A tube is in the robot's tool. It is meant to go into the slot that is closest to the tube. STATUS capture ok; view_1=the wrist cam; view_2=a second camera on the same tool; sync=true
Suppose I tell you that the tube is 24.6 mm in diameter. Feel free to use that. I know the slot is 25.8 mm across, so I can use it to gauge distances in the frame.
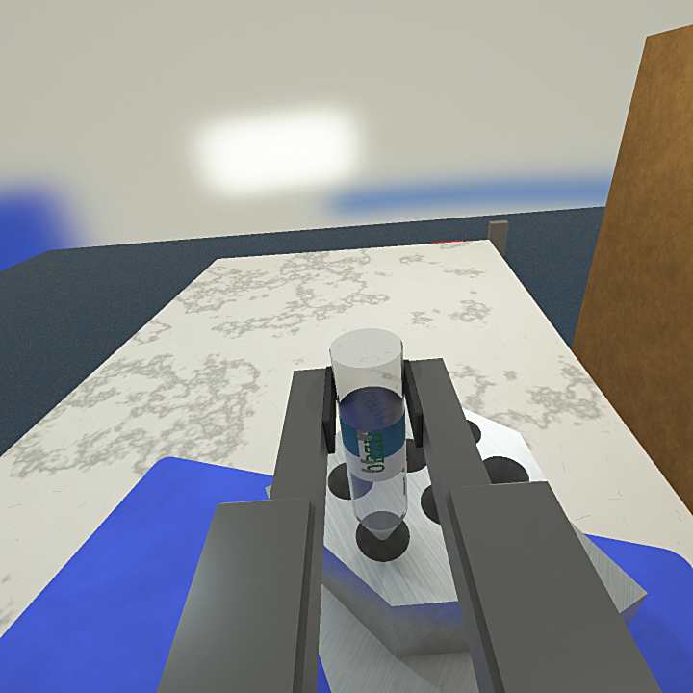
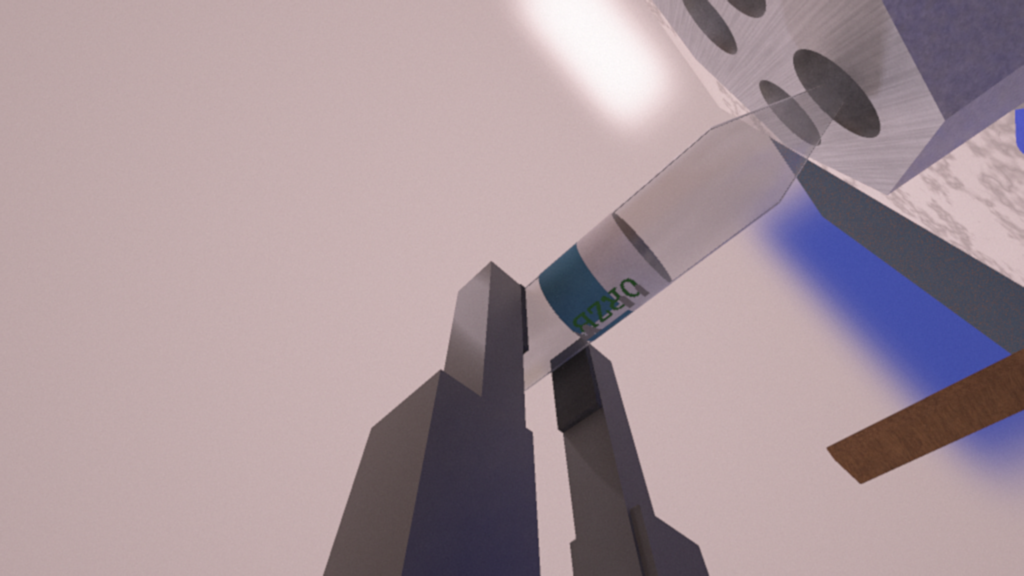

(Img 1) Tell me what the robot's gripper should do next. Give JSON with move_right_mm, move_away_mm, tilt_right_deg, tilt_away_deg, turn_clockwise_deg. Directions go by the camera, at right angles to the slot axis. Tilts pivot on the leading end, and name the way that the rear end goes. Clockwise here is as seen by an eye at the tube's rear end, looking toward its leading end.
{"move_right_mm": 0.0, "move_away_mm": -0.4, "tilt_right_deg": 0, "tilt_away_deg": 0, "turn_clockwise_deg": 0}
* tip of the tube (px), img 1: [382, 533]
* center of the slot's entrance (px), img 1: [382, 534]
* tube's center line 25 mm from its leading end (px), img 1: [379, 500]
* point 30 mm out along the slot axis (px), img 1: [378, 494]
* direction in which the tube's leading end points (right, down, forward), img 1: [0.10, 0.85, 0.52]
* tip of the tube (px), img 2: [832, 94]
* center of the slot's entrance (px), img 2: [834, 94]
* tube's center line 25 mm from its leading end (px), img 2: [734, 173]
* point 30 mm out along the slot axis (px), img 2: [717, 187]
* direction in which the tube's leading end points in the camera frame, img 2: [0.70, -0.61, -0.37]
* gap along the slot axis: 0.1 mm
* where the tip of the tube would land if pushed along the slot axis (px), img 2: [833, 94]
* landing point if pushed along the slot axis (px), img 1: [382, 534]
